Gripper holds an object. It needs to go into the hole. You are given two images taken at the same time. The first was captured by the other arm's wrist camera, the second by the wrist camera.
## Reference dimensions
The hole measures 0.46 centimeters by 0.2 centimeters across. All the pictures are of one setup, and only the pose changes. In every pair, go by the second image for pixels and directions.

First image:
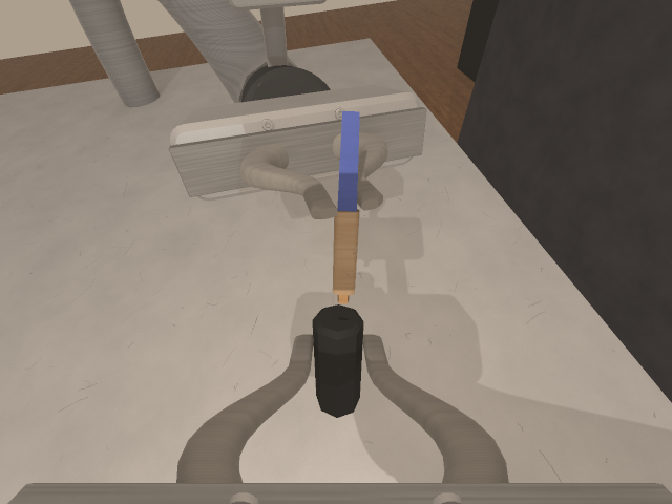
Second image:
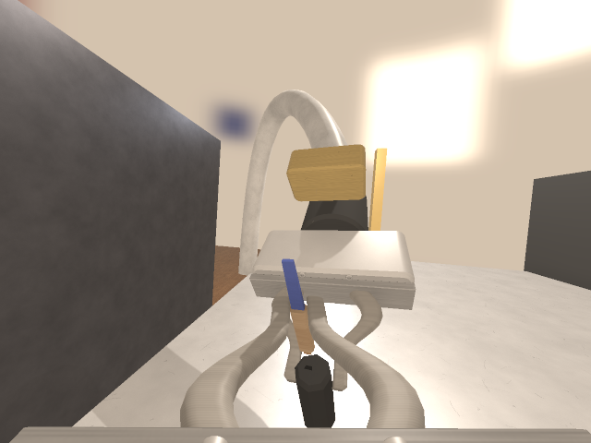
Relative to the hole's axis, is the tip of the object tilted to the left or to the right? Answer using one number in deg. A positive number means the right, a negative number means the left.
+2.4

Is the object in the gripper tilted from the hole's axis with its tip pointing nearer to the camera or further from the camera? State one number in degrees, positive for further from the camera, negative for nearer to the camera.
+2.0

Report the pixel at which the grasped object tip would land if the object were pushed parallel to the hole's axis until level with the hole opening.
(309, 363)

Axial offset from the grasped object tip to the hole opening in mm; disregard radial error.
9.0 mm

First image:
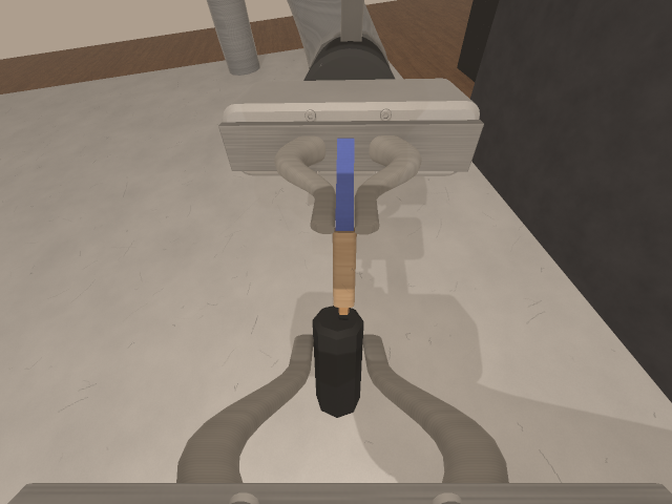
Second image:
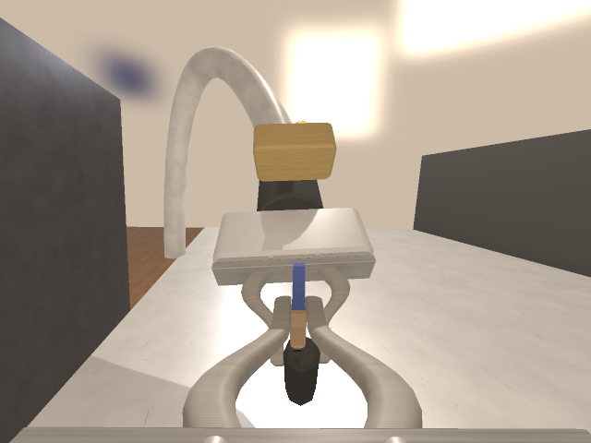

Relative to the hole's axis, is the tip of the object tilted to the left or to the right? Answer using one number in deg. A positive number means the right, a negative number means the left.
0.0

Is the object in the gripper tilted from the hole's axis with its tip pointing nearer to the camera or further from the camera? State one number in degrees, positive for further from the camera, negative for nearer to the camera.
0.0

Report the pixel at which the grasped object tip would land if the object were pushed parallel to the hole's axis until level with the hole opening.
(297, 349)

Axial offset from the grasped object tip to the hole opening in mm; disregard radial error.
2.2 mm

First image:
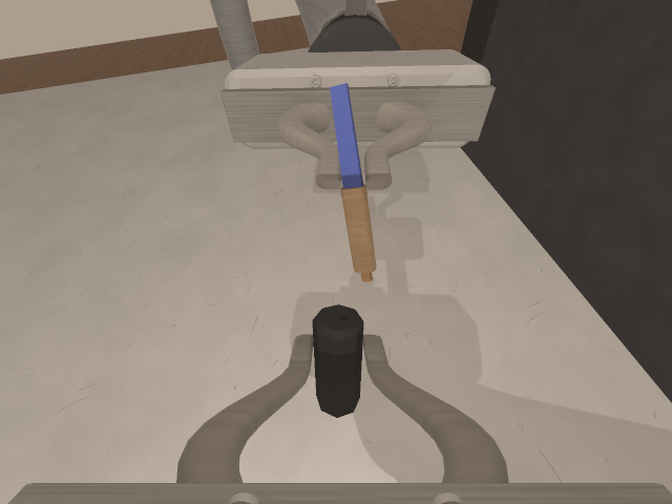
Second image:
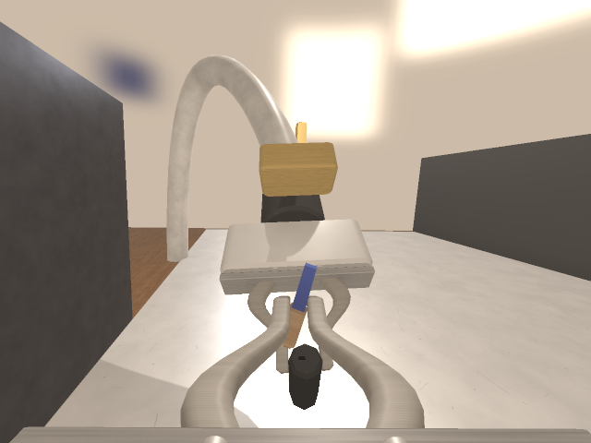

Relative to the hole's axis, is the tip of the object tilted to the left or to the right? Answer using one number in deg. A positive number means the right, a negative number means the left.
-9.5

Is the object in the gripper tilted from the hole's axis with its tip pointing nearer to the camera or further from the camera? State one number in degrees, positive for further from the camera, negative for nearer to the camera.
+0.6

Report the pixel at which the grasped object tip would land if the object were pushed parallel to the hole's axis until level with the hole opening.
(287, 361)

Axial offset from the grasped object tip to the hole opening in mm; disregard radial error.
16.2 mm
